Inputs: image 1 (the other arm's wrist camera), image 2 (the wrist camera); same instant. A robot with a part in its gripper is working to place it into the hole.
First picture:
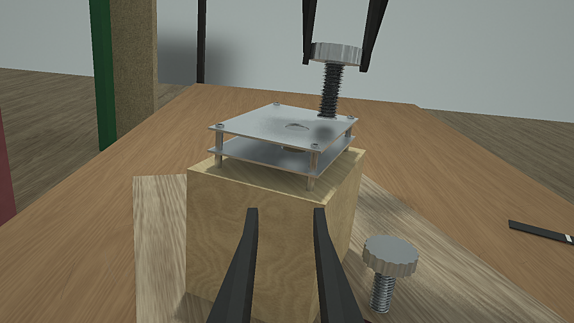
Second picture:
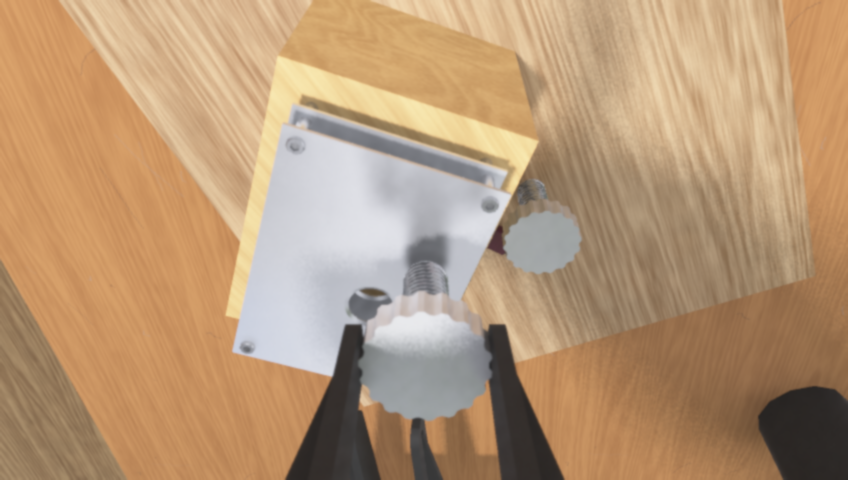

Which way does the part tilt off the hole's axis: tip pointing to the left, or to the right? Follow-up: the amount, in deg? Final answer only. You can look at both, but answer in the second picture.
0°
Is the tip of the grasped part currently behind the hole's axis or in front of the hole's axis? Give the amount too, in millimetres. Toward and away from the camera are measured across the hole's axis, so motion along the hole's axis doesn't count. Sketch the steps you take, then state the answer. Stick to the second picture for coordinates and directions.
The second picture: tip at (425, 279), hole at (370, 307)
The first picture: tip at (326, 118), hole at (297, 127)
Let g be the gap along the axis, d the offset away from the second picture's camera, and s the offset to the right in the second picture
s ≈ 19.2 mm
In the second picture it looks -12.4 mm out along the axis: 0.66 g + 0.75 d - 0.04 s = -12.4
In the first picture it looks 9.0 mm out along the axis: 0.97 g - 0.25 d - 0.03 s = 9.0
Solving: g = 4.8 mm, d = -19.7 mm
Final answer: 19.7 mm in front
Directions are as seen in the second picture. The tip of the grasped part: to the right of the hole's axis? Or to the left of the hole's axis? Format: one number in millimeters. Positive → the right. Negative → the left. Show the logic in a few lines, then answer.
Tip at (425, 279), hole at (370, 307)
Gap along the axis ≈ 4.7 mm
Pushed straight in, it lands at (426, 271)
Its miss has a component of 51.7 px to the right
Scale that way ≈ 2.69 px/mm
Offset = 51.7 / 2.69 = 19.2 mm
Final answer: 19.2
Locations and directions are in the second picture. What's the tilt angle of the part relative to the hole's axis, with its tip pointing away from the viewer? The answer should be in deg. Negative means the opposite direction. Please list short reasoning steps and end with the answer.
Tip at (425, 279)
50 mm back along its center line: (425, 365)
If it were straight, that would be at (421, 385)
The difference has a component of 19.0 px toward the viewer
At about 2.4 px/mm, that's 19.0 / 2.4 = 7.9 mm
Its tail end leans asin(7.9 / 50) = 9° that way, so its tip points away from the viewer
Final answer: 9
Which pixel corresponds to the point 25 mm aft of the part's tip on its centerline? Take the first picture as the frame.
(331, 84)
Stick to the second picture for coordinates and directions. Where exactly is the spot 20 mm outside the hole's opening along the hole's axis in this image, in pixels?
(365, 344)
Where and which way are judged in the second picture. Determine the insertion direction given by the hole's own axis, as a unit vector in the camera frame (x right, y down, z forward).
[0.02, -0.58, 0.81]
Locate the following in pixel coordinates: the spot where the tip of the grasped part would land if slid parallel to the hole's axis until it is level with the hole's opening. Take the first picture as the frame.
(325, 124)
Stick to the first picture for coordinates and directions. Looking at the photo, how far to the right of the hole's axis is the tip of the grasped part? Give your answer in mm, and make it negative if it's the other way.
20.5
